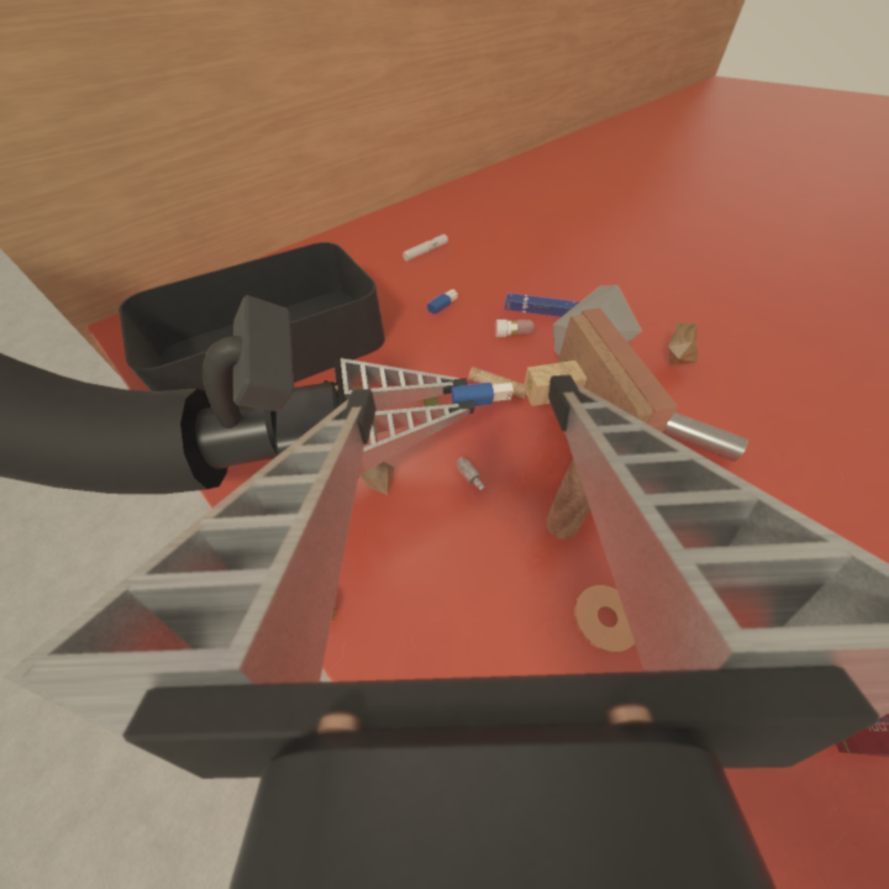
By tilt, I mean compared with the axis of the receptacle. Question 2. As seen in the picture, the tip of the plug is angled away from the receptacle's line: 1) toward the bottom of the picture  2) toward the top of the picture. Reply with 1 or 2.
1

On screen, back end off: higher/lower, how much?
Higher, 2°

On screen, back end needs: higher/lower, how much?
Lower, 2°
